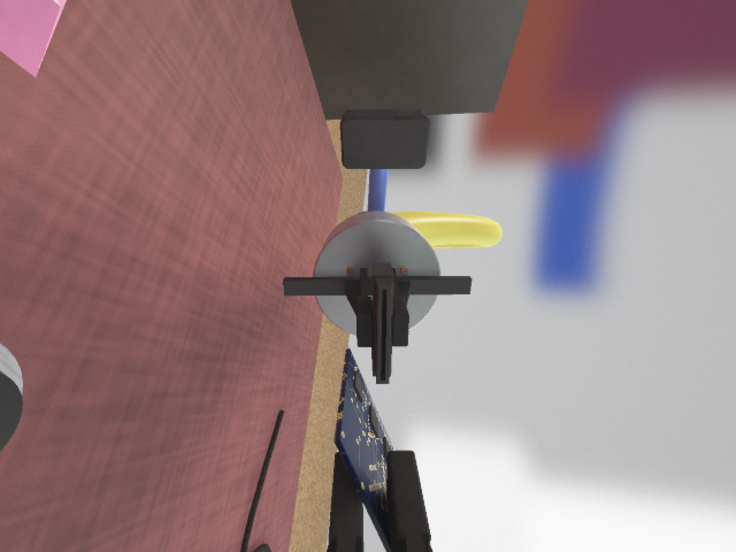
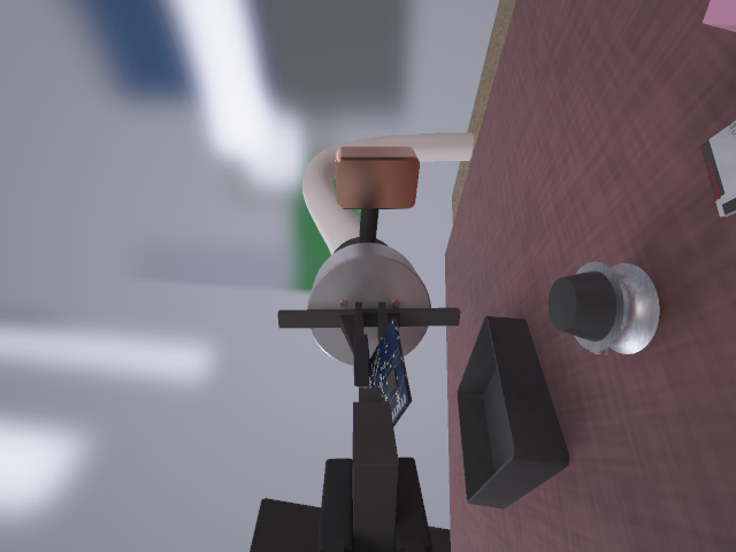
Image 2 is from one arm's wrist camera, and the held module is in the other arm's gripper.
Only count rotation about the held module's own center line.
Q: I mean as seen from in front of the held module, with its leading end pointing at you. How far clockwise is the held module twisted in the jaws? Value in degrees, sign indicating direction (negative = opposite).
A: 21
